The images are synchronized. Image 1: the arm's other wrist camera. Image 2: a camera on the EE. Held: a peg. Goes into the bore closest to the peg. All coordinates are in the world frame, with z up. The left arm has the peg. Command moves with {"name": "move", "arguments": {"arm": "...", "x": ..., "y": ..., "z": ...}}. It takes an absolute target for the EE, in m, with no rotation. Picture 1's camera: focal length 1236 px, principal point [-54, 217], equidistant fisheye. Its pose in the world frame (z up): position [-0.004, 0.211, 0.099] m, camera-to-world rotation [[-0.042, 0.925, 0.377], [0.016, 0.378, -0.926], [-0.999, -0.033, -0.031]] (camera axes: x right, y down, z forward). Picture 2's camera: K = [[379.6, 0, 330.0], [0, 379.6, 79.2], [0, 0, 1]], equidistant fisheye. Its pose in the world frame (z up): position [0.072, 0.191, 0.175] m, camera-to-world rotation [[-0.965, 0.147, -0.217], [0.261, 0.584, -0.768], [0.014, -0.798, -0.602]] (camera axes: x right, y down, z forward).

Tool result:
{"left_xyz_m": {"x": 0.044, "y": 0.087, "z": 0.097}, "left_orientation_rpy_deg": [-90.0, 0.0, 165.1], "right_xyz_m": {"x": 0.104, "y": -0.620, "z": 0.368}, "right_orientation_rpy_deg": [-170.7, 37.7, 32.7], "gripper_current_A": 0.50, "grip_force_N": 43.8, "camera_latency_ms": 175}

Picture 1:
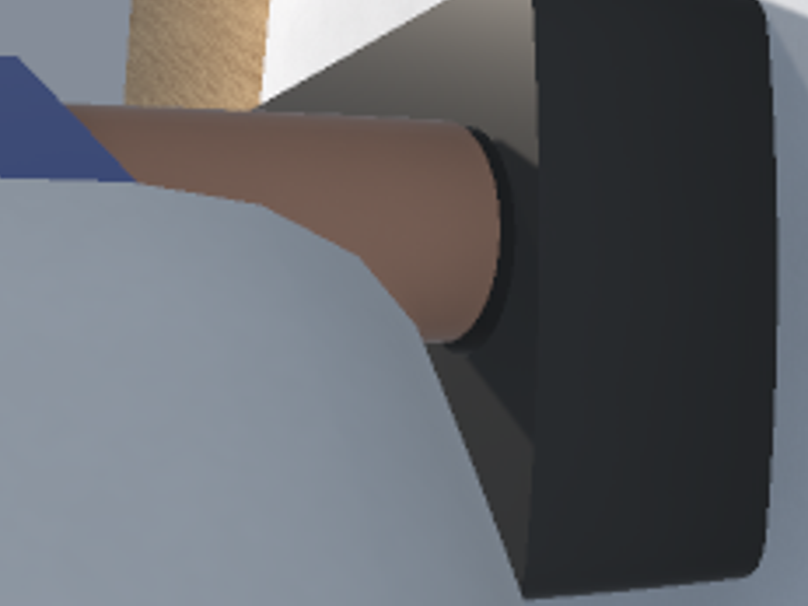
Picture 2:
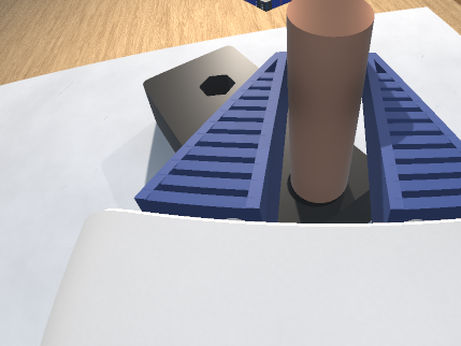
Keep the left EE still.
{"name": "move", "arguments": {"arm": "left", "x": 0.044, "y": 0.087, "z": 0.097}}
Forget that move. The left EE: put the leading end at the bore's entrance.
{"name": "move", "arguments": {"arm": "left", "x": 0.045, "y": 0.087, "z": 0.094}}
